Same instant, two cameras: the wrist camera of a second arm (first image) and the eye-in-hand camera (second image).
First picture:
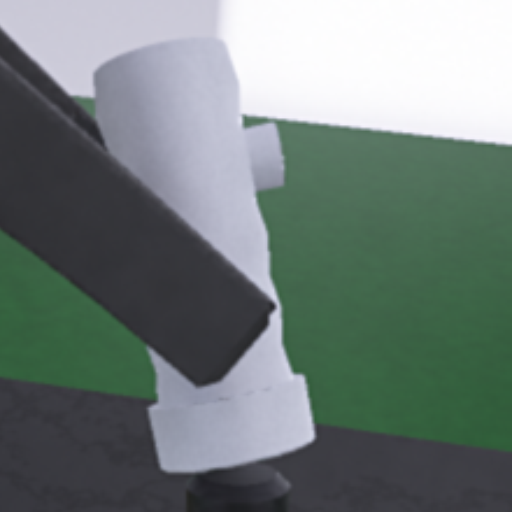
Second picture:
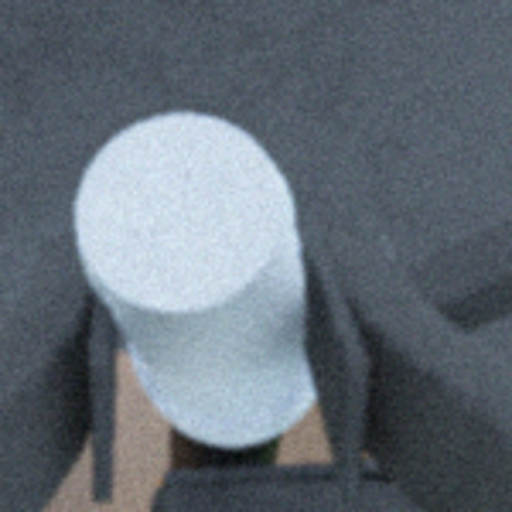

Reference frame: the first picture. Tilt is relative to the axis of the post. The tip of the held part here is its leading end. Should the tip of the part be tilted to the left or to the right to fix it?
The tip should be tilted to the left.
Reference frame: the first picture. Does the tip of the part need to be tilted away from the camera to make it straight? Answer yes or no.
yes
